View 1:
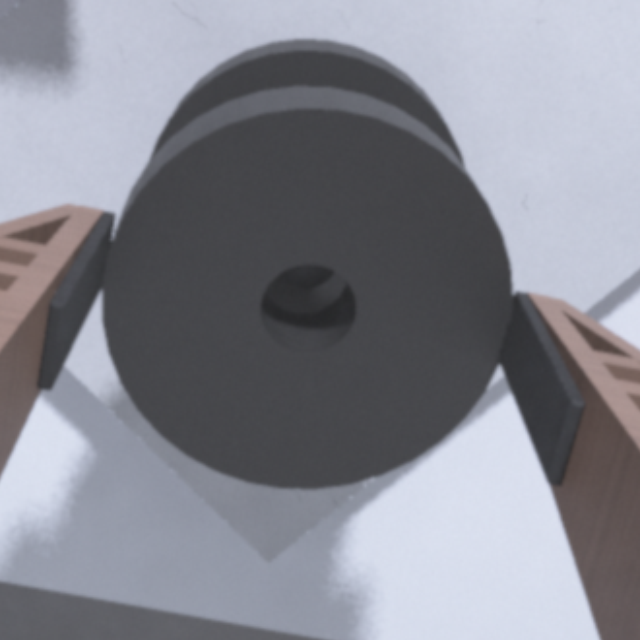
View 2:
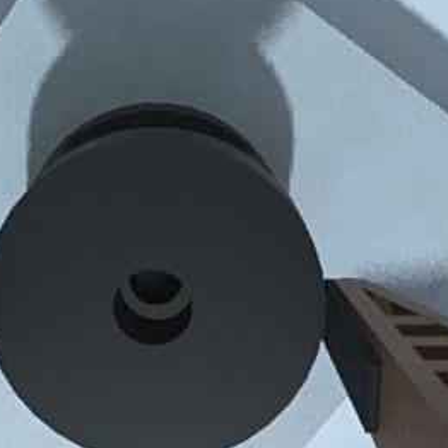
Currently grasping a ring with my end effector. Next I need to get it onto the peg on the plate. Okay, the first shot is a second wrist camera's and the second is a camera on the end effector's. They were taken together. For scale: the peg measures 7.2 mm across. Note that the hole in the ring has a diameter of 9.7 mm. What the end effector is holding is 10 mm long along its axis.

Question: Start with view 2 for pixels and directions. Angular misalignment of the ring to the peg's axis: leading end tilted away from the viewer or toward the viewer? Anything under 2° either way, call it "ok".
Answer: ok

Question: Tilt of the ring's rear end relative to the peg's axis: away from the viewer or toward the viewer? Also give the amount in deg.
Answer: 1° toward

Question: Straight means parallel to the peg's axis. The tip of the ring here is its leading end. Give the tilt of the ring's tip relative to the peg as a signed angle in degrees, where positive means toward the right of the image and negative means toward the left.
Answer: +3°

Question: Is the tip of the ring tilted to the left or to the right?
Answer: The tip is tilted to the right.

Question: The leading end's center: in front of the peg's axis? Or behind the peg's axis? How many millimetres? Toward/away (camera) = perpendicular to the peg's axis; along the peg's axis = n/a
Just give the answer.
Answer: 0.5 mm in front
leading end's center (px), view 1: [303, 272]
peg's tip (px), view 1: [305, 258]
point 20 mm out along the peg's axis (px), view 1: [305, 326]
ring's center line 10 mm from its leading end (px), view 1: [308, 309]
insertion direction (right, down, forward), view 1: [0.01, -0.27, 0.96]
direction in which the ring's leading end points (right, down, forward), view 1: [-0.04, -0.30, 0.95]
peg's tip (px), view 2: [155, 280]
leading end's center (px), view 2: [156, 284]
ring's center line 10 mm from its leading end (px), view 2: [152, 307]
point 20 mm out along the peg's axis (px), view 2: [156, 332]
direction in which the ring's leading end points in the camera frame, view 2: [0.07, -0.23, 0.97]
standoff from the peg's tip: 3.4 mm
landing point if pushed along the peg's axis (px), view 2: [156, 276]
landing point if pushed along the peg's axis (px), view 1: [304, 262]

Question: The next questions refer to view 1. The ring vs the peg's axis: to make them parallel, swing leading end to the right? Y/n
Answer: yes

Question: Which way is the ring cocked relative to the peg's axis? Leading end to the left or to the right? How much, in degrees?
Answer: 3° left

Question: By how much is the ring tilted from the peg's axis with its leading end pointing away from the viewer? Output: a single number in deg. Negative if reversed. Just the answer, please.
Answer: -2

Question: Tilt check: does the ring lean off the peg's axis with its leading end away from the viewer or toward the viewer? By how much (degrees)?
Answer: 2° toward
